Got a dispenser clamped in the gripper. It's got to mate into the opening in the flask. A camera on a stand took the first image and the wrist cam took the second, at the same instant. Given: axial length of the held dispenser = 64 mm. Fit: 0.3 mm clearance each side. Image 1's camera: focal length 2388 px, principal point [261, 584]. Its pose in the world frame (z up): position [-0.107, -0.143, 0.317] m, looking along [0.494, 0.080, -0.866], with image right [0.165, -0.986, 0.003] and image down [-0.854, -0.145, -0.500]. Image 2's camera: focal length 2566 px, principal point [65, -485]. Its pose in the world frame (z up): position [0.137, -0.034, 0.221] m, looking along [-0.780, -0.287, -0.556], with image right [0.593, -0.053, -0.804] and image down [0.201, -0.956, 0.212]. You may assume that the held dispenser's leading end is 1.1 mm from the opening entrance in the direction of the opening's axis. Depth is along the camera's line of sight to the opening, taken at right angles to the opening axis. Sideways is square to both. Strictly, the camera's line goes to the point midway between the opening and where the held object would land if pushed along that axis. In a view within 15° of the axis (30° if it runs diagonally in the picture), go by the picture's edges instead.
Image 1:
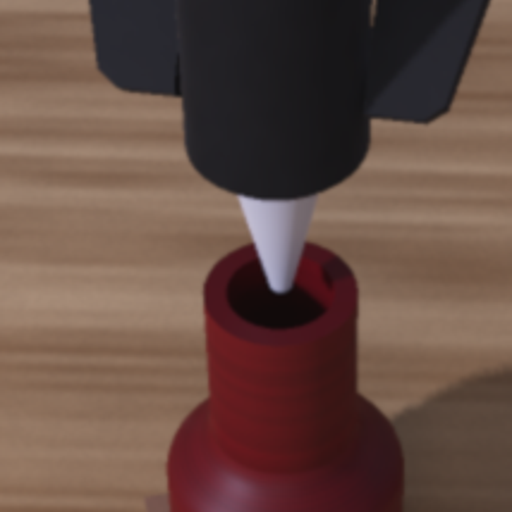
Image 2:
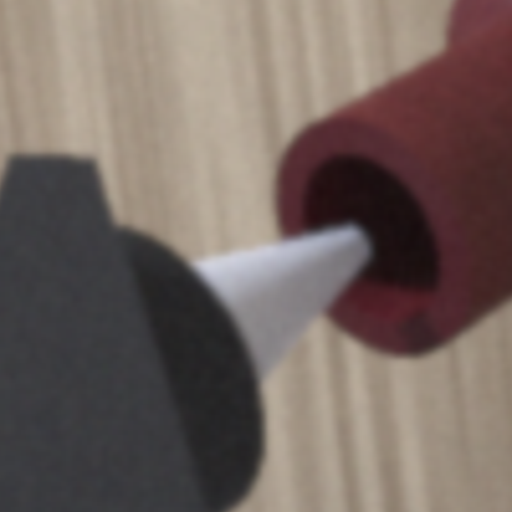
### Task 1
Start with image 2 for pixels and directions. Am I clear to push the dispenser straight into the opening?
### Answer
Yes. It's lined up and straight, so slide it straight in.
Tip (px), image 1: [281, 284]
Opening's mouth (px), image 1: [280, 291]
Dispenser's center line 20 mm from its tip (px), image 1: [277, 125]
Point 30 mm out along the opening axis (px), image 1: [273, 45]
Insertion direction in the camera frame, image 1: [0.03, 0.63, 0.77]
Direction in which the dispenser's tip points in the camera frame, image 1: [0.02, 0.64, 0.77]
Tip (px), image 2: [355, 245]
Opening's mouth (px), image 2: [369, 237]
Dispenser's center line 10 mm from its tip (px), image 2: [248, 310]
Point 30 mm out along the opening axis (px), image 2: [19, 451]
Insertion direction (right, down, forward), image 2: [0.70, -0.19, 0.69]
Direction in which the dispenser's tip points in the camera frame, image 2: [0.70, -0.19, 0.69]
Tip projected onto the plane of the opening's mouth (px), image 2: [366, 238]
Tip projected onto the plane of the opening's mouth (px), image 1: [281, 292]

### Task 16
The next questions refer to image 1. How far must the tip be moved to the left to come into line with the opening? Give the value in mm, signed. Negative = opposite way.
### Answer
0

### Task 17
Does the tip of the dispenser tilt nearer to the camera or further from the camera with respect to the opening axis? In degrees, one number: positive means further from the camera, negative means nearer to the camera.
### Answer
0
